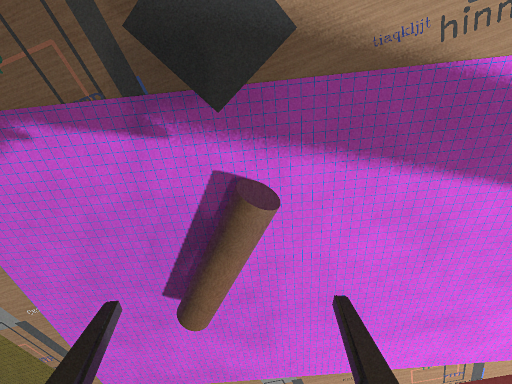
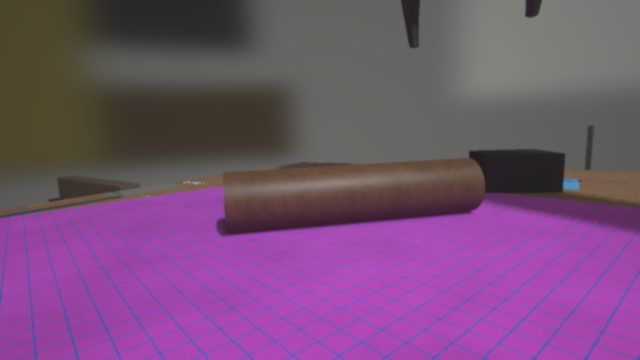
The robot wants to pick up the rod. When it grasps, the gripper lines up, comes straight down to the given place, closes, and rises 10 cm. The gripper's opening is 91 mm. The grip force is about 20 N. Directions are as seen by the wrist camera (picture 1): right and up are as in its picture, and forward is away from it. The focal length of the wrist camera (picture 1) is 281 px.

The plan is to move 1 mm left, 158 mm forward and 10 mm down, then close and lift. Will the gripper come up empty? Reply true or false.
false
